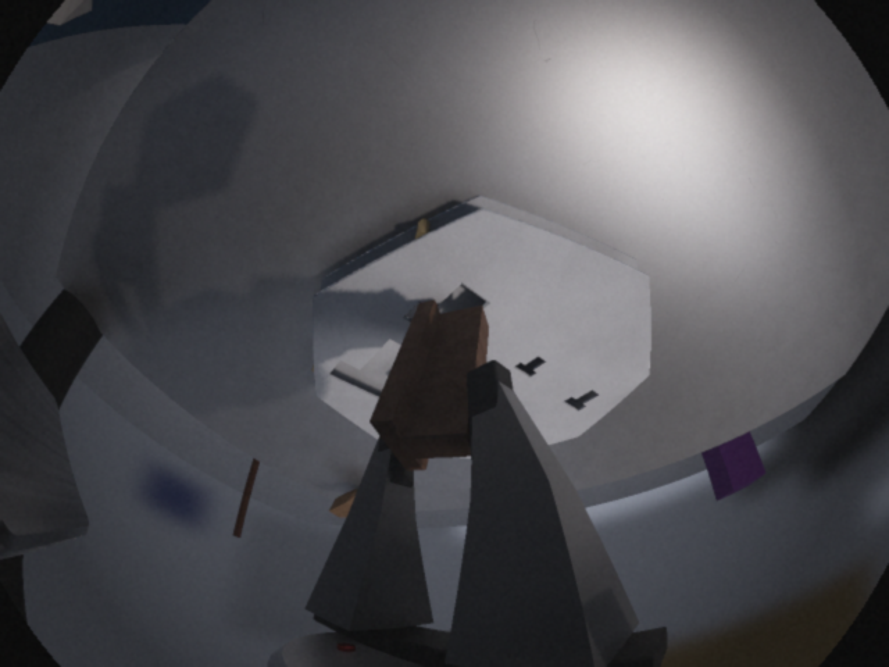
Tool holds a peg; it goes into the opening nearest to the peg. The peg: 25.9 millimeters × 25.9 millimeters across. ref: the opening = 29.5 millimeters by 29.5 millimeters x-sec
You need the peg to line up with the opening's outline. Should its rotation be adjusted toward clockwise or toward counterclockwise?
It should be adjusted toward counterclockwise.

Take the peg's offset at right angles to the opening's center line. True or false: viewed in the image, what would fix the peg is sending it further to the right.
False

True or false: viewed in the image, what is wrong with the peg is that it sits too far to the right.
True

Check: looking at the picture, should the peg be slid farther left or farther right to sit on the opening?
Farther left

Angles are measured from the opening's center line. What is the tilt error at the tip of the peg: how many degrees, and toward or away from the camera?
8° away from the camera

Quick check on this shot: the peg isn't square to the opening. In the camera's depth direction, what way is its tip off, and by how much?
Away from the camera, 8°

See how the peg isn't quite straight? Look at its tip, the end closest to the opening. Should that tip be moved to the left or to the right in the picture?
Left
